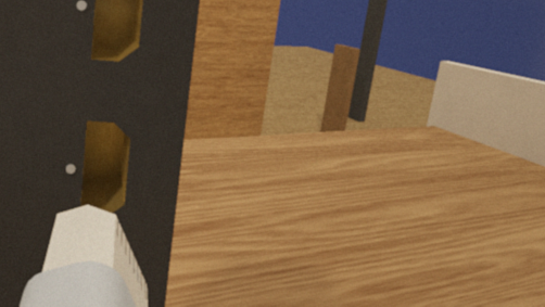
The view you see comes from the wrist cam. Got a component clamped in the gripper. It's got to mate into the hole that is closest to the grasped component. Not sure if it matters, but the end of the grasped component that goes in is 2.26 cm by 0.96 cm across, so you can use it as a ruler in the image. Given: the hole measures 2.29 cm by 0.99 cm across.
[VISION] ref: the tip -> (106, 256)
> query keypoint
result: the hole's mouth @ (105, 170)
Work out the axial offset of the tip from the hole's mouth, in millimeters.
19 mm

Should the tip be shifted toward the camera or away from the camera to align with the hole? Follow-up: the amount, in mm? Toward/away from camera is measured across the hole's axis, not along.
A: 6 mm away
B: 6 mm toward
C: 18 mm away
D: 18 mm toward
B

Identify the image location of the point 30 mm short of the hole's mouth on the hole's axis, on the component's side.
(107, 272)

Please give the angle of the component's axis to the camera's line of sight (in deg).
44 degrees

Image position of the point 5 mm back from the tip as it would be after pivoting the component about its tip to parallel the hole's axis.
(106, 278)

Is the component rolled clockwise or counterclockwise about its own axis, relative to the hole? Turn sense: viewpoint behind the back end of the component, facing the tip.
counterclockwise

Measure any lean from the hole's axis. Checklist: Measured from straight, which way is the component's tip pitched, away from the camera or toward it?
The tip is pitched 5° toward the camera.

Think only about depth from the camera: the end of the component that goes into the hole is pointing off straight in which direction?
Toward the camera

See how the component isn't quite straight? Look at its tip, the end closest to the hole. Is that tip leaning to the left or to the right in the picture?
Right

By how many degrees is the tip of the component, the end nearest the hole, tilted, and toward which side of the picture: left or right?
4° to the right

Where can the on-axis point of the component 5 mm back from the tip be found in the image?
(104, 280)

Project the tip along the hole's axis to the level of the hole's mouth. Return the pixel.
(105, 197)

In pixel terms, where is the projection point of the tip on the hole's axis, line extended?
(106, 224)

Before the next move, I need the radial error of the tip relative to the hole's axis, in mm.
6 mm
